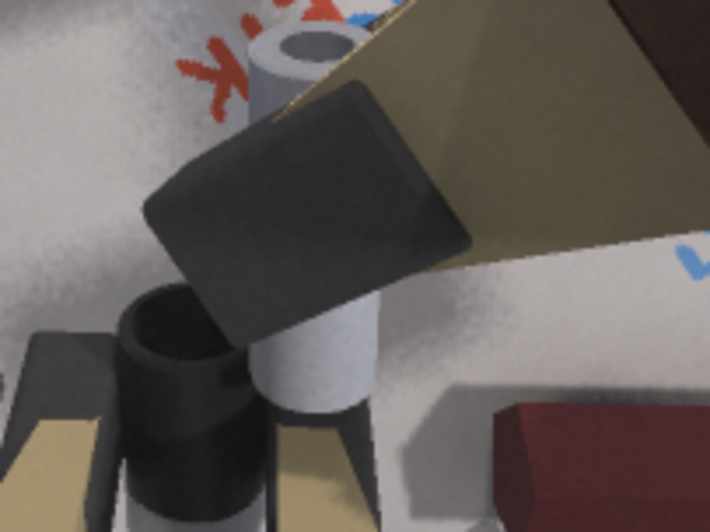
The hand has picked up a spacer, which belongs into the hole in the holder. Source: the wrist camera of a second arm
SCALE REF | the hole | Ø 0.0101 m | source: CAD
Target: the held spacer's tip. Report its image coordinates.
(313, 371)
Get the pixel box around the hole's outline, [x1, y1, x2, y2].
[131, 286, 252, 360]
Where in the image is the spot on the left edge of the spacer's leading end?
(250, 370)
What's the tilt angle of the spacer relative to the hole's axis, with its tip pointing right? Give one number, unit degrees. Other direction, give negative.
0
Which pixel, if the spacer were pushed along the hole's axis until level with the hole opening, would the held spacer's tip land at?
(313, 373)
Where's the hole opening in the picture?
(192, 322)
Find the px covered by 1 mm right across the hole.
12.0
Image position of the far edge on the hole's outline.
(194, 286)
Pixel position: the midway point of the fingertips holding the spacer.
(269, 194)
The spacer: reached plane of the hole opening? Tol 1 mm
Yes
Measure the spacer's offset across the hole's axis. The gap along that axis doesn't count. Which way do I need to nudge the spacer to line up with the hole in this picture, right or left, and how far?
Left, 9.7 mm
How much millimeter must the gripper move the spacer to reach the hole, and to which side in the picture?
9.7 mm to the left
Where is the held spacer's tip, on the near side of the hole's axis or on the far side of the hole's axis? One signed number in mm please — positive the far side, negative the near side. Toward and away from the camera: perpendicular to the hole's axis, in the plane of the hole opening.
-6.4
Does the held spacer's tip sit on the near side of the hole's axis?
Yes
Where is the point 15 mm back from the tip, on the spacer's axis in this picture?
(315, 205)
